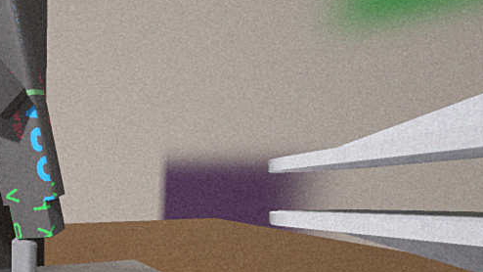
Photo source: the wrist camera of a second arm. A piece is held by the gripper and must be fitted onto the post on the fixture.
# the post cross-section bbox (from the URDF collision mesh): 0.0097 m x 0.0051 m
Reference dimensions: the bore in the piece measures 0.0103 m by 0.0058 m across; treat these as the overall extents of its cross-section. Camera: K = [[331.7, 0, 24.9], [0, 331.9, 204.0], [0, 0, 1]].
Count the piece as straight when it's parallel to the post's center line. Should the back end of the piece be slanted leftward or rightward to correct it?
It should be slanted rightward.

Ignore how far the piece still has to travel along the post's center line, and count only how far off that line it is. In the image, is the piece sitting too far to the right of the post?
Yes

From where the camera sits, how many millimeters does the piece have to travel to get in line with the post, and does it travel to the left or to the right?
5.6 mm, to the left
